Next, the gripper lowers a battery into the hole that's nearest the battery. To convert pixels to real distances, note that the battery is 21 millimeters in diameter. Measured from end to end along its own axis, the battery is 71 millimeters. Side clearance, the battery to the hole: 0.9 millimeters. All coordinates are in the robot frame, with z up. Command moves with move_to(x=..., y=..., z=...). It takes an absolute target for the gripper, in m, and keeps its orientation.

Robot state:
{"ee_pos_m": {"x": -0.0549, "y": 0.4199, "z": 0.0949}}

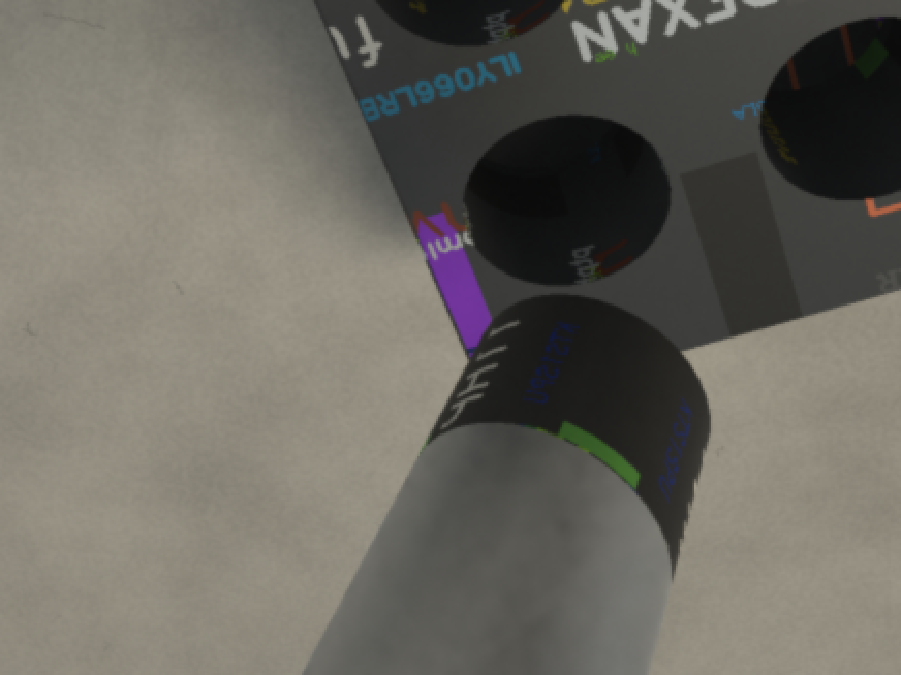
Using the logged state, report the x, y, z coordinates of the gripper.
{"x": -0.0549, "y": 0.4199, "z": 0.0949}
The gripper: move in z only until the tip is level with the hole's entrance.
move_to(x=-0.0549, y=0.4199, z=0.0672)
